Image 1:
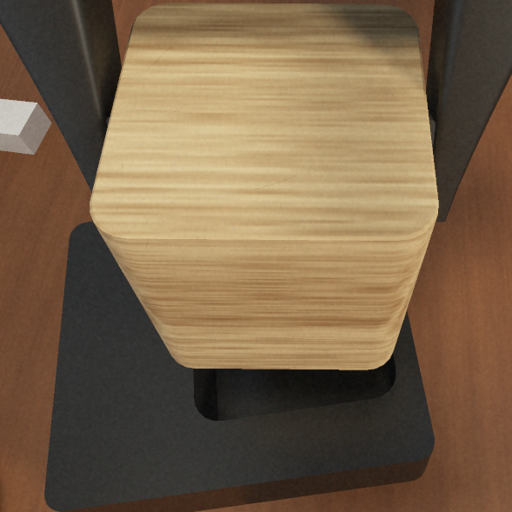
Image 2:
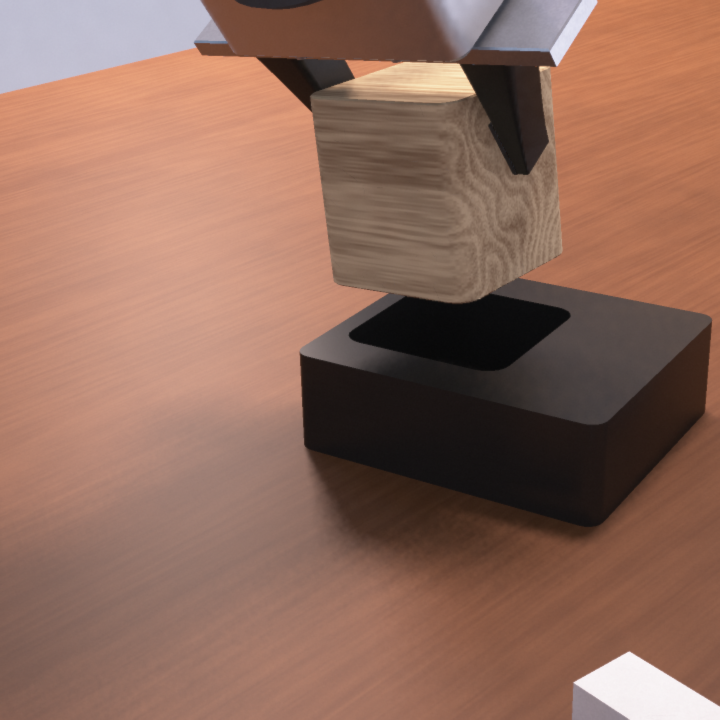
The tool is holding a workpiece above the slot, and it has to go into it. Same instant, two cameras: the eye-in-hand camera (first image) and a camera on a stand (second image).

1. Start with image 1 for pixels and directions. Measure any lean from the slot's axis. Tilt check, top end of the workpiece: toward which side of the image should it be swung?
Left

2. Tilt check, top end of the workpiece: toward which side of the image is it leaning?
Right

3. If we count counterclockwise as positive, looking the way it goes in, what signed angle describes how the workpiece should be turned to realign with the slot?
7.3°

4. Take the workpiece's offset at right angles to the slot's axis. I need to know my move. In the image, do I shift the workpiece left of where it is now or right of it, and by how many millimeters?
Left of it, 3.0 mm

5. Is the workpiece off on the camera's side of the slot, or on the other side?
the other side

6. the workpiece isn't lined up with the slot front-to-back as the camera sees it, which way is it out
back, away from the camera

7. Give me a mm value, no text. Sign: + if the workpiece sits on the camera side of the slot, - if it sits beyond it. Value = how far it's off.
-3.0
